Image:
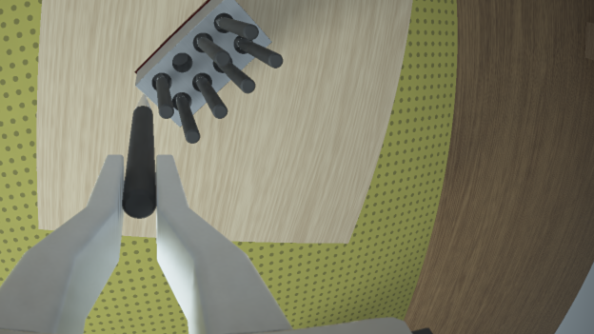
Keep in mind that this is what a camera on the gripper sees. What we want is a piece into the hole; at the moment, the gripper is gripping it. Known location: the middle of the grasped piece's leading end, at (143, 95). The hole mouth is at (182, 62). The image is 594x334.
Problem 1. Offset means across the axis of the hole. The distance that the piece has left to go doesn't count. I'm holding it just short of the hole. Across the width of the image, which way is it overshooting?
To the left.
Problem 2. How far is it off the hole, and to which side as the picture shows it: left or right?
28 mm to the left
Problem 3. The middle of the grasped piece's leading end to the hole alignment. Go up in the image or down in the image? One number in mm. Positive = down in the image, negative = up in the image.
-4
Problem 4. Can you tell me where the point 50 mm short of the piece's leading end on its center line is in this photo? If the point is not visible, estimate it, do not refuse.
(142, 126)
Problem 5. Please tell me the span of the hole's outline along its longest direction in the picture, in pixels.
21 px
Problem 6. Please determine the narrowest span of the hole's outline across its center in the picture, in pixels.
20 px
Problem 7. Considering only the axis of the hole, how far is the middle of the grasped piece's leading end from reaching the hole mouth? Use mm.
Unclear when looking along the axis: roughly 79 to 109 mm. A side view would settle it.
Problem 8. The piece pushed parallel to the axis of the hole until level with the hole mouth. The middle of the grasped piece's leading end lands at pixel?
(145, 67)
